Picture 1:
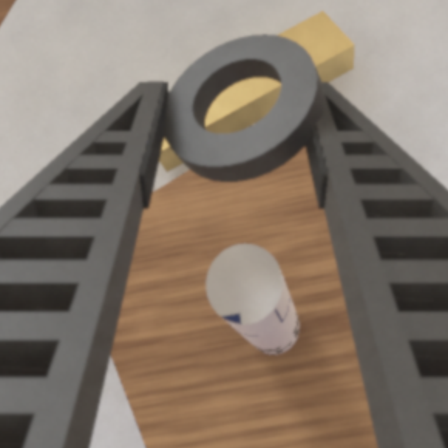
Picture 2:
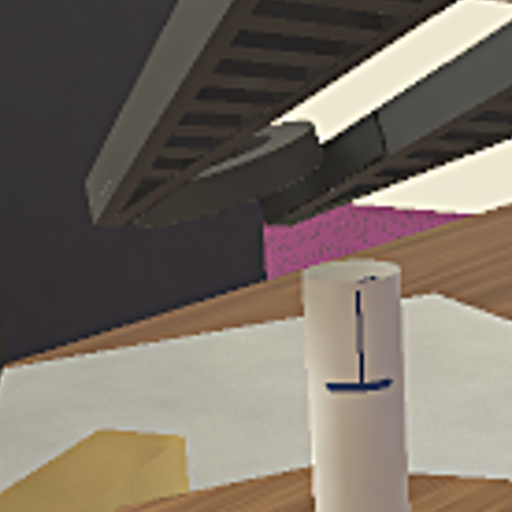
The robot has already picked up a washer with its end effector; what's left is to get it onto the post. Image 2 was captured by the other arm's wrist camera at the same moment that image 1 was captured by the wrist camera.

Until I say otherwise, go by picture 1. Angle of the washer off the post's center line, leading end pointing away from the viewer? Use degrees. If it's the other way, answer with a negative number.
-12

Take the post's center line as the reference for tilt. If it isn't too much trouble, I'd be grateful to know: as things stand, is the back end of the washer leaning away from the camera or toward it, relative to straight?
Away

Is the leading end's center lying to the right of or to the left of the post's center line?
right

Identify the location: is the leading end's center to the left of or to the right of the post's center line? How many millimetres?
11.6 mm right

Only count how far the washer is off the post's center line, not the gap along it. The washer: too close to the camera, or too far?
Too far

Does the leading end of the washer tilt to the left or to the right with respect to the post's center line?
right

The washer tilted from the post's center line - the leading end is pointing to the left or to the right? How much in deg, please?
9° right
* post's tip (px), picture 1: (243, 282)
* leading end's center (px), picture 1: (246, 112)
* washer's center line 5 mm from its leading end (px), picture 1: (236, 96)
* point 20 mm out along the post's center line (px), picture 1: (221, 248)
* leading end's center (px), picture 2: (229, 190)
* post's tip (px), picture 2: (350, 270)
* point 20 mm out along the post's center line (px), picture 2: (343, 121)
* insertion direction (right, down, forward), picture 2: [0.05, 0.97, 0.25]
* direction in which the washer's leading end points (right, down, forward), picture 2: [0.31, 0.91, 0.27]
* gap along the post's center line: 8.0 mm
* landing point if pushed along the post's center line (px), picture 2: (233, 242)
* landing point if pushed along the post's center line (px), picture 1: (252, 133)

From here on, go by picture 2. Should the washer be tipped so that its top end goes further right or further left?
right
